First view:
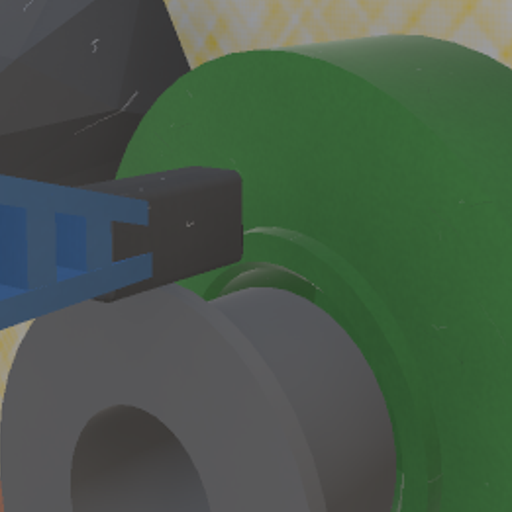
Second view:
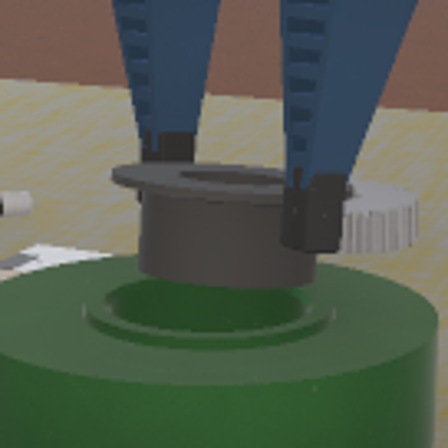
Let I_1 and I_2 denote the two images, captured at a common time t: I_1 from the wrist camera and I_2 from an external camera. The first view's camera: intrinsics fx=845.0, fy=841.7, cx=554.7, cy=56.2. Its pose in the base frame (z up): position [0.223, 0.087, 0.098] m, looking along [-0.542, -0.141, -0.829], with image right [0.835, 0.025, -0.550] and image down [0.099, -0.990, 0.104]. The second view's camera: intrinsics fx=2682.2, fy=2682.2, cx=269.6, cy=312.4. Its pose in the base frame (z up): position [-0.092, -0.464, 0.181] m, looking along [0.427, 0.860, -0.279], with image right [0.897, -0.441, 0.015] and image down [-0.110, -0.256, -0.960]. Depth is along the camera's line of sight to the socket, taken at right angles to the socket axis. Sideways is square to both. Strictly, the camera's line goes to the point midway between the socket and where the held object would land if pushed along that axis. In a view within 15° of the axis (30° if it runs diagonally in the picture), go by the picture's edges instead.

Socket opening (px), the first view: (284,419)
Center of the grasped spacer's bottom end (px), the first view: (279,432)
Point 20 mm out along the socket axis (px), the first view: (144,497)
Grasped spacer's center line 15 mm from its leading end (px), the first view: (178,489)
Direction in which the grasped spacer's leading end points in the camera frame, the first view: [0.46, -0.03, 0.89]
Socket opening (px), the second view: (208,302)
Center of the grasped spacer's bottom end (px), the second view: (226,273)
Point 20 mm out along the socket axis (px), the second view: (209,208)
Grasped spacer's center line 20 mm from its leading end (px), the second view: (232,178)
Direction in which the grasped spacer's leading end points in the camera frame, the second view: [-0.07, 0.98, 0.16]
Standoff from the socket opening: 5.0 mm
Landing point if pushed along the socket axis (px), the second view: (226,296)
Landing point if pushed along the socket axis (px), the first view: (309,414)
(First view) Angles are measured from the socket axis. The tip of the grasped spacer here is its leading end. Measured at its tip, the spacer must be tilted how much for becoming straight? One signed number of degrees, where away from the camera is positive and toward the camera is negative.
-8°
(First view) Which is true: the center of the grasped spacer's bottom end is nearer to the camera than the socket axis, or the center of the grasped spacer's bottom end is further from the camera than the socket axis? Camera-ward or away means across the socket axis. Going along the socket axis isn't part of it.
Nearer
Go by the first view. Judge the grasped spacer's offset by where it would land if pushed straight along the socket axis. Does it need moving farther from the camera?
Yes.
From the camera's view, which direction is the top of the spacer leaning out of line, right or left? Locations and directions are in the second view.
Right
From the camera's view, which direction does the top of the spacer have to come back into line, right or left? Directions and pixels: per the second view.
Left
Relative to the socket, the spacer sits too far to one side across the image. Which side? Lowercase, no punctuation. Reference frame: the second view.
right
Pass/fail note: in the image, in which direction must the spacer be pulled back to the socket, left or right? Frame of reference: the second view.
Left
